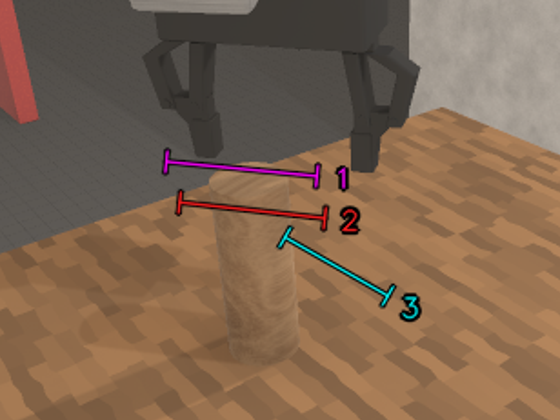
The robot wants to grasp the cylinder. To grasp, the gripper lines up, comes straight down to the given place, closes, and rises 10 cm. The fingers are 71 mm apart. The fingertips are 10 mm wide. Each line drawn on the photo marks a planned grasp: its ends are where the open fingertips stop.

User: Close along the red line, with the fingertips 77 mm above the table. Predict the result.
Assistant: It's held firmly, and lifts cleanly.
